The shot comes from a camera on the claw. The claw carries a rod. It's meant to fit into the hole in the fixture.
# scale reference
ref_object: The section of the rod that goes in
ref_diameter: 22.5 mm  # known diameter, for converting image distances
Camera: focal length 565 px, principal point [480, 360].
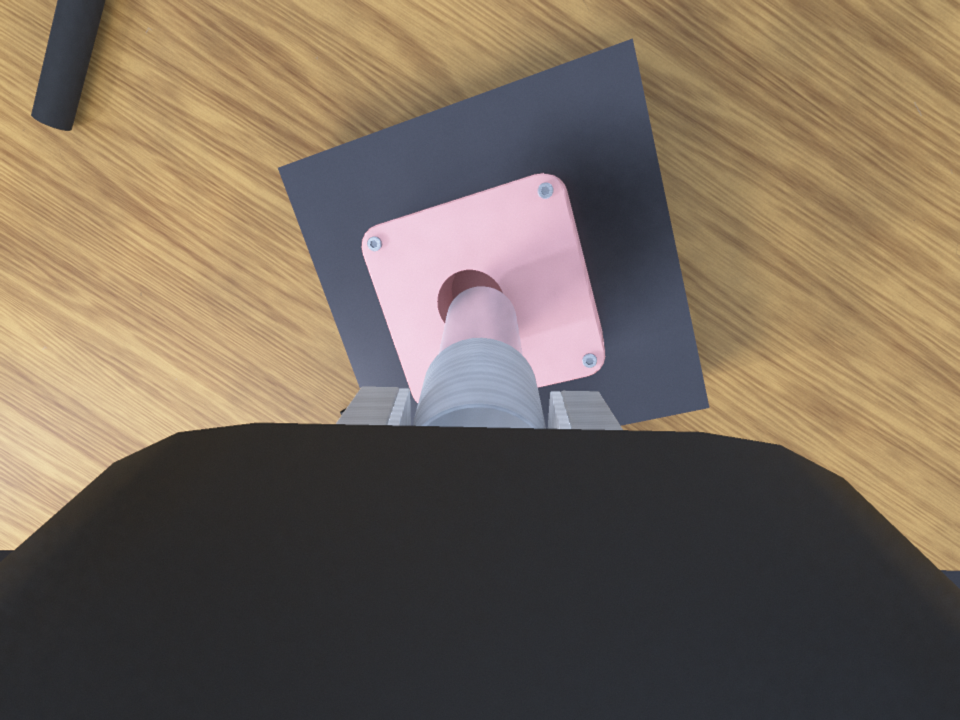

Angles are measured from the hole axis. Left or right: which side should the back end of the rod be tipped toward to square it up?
Left

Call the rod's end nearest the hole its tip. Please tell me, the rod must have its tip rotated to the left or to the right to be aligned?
To the right.

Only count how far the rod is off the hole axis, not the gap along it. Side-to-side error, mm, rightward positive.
4 mm

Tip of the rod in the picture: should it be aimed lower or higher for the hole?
lower

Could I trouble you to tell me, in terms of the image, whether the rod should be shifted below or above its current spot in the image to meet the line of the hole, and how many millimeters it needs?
Above, 4 mm

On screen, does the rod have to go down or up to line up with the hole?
Up

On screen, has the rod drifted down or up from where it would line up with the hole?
Down
